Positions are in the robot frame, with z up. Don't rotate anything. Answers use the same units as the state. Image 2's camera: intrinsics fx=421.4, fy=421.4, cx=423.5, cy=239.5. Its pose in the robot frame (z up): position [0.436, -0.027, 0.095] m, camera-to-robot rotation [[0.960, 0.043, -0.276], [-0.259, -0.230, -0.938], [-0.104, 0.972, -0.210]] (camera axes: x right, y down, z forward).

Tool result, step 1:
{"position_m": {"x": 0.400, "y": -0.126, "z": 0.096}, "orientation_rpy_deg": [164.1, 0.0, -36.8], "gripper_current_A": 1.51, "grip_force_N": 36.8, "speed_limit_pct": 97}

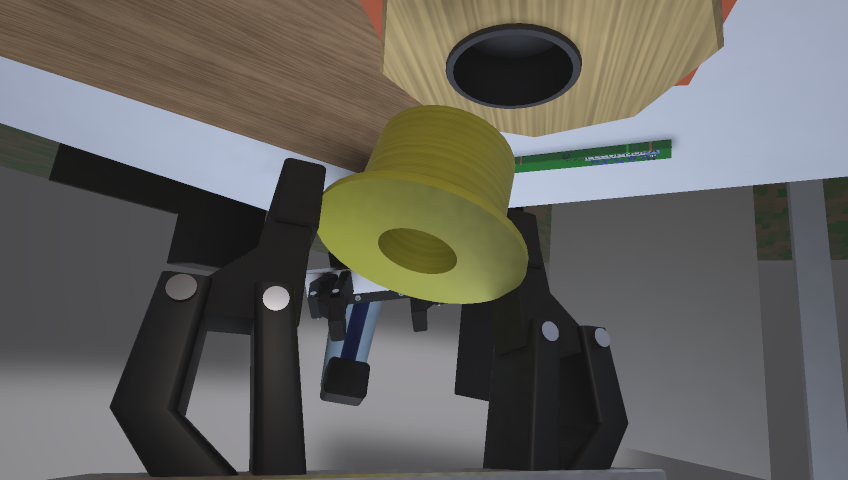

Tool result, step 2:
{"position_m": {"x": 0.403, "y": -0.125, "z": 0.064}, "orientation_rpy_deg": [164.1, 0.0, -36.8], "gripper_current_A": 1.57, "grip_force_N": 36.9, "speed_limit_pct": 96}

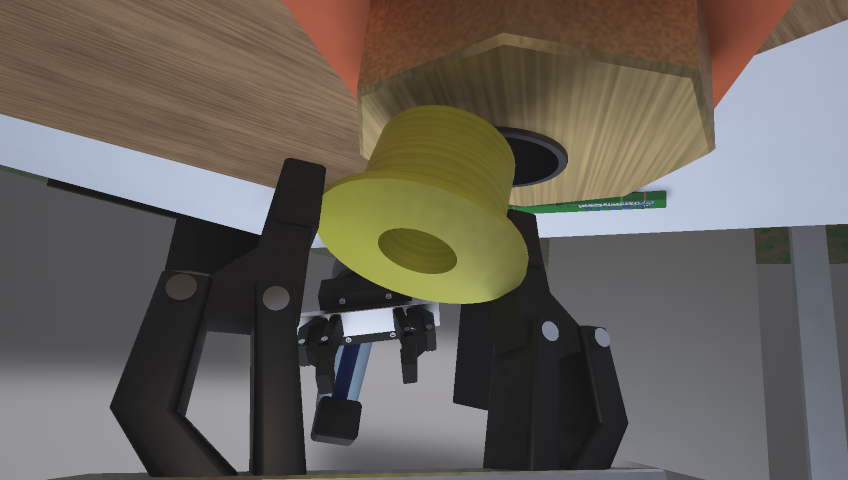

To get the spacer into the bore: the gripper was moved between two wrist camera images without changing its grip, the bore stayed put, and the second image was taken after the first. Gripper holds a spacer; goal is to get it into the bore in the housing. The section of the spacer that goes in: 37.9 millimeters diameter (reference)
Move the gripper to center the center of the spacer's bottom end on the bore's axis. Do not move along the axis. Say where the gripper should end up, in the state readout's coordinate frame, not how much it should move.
{"x": 0.414, "y": -0.150, "z": 0.064}
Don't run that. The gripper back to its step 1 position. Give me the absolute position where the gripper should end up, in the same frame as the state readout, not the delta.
{"x": 0.400, "y": -0.126, "z": 0.096}
